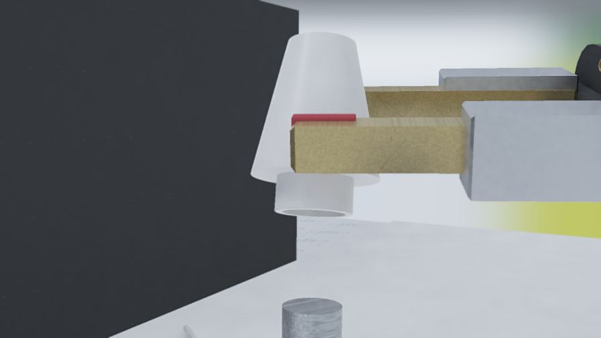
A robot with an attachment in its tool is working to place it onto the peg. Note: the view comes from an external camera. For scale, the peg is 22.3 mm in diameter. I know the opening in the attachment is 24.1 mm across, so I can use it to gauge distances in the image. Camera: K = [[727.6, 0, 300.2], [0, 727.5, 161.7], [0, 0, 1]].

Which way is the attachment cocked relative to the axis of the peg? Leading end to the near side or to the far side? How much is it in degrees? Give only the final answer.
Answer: 15° to the near side
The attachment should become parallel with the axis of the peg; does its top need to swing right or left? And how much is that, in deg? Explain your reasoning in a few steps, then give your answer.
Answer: Leading end at [313, 213]
50 mm back along its center line: [320, 84]
If it were straight, that would be at [315, 79]
The difference has a component of 5.2 px right
At about 2.65 px/mm, that's 5.2 / 2.65 = 2.0 mm
Its top leans asin(2.0 / 50) = 2° that way, so its leading end points left
So: 2° left
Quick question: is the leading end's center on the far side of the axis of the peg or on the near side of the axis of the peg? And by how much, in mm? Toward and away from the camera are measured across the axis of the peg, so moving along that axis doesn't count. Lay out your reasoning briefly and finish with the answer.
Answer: Leading end at [313, 213], peg at [312, 305]
Gap along the axis ≈ 33.0 mm
Pushed straight on, it lands at [312, 299]
Its miss has a component of 6.1 px to the far side
Scale that way ≈ 0.74 px/mm
Offset = 6.1 / 0.74 = 8.2 mm
So: 8.2 mm to the far side
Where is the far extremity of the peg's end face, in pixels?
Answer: [312, 297]
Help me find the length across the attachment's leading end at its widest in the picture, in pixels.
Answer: 78
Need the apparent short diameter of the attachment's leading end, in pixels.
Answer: 8
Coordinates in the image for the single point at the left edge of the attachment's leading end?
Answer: [274, 211]
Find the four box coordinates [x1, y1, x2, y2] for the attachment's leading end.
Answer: [274, 208, 352, 217]
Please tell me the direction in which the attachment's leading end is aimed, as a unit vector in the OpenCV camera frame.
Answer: [-0.05, 0.98, -0.17]
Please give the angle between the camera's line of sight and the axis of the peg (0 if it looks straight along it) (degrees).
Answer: 74
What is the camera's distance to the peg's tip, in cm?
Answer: 27.2 cm
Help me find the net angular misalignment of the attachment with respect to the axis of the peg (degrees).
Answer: 15
